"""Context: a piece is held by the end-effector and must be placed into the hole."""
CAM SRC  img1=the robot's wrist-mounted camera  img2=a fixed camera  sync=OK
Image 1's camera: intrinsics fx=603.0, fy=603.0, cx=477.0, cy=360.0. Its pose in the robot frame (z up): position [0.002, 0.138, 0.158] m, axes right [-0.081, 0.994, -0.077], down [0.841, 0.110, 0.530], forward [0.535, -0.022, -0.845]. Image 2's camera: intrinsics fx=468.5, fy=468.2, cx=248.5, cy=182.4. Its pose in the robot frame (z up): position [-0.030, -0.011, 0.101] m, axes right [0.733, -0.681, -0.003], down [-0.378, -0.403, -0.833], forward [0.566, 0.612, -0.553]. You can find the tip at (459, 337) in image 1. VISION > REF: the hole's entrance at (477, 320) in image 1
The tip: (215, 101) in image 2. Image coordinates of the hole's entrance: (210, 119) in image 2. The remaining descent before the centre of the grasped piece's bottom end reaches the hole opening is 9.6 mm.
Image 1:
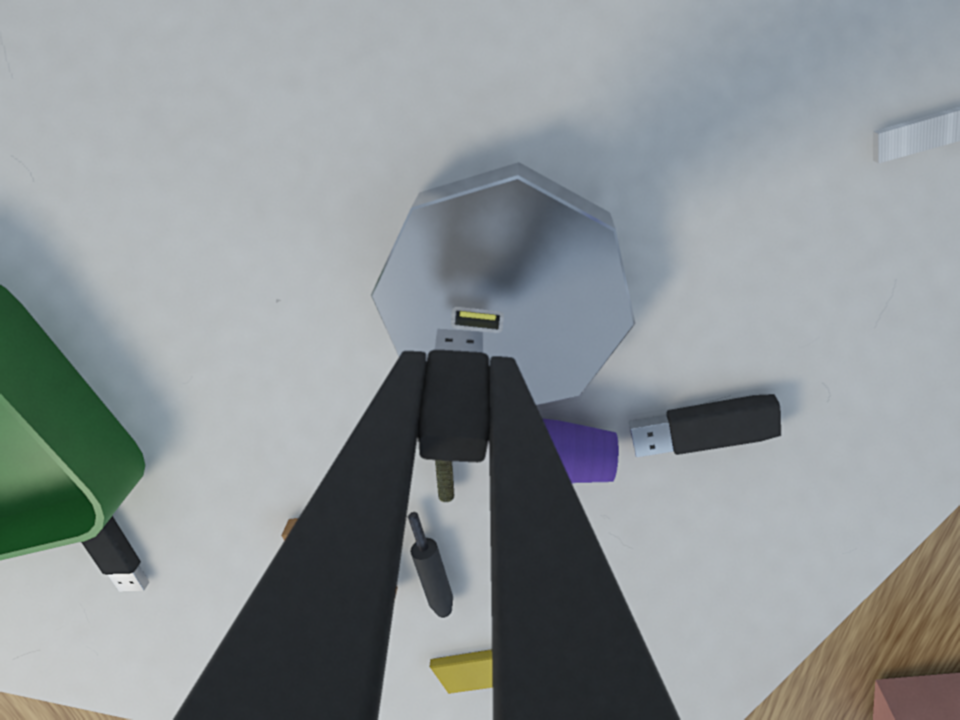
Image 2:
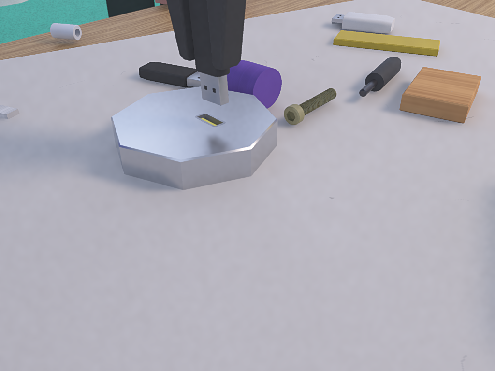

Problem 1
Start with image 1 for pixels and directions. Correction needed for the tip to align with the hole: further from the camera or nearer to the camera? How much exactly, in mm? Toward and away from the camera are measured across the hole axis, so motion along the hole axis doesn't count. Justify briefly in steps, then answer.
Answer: Image 1: tip at (459, 337), hole at (477, 320)
Image 2: tip at (215, 101), hole at (210, 119)
Let g be the gap along the axis, d the offset away from image 1's camera, and s the offset to the right in image 1
s ≈ -3.8 mm
In image 1 it looks 5.1 mm out along the axis: 0.48 g + 0.88 d + 0.02 s = 5.1
In image 2 it looks 7.4 mm out along the axis: 0.9 g + 0.23 d + 0.37 s = 7.4
Solving: g = 9.6 mm, d = 0.6 mm
=> Nearer, 0.6 mm
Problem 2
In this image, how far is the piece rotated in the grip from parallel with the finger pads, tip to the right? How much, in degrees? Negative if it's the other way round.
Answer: 0
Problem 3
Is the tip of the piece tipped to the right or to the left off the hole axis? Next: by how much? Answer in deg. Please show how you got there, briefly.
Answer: Tip at (459, 337)
30 mm back along its center line: (455, 406)
If it were straight, that would be at (445, 405)
The difference has a component of 9.7 px to the right
At about 4.6 px/mm, that's 9.7 / 4.6 = 2.1 mm
Its tail end leans asin(2.1 / 30) = 4° that way, so its tip points to the left
=> Left, 4°
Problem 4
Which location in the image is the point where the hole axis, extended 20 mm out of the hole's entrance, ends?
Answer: (471, 358)
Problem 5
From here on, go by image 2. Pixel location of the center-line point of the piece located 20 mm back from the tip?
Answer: (210, 51)
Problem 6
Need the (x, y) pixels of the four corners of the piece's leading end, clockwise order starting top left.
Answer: (201, 99), (210, 96), (229, 102), (220, 106)
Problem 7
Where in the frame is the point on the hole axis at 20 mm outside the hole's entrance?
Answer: (207, 74)
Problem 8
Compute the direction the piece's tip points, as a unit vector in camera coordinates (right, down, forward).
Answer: [0.05, 0.86, 0.51]
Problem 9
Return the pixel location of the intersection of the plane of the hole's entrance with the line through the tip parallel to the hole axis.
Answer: (216, 122)
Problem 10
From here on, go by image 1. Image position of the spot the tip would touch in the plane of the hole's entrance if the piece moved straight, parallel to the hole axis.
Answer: (463, 319)
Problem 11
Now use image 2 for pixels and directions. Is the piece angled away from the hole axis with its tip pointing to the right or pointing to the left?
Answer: Right
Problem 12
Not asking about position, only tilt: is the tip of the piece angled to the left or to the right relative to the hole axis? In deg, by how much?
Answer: Right, 2°
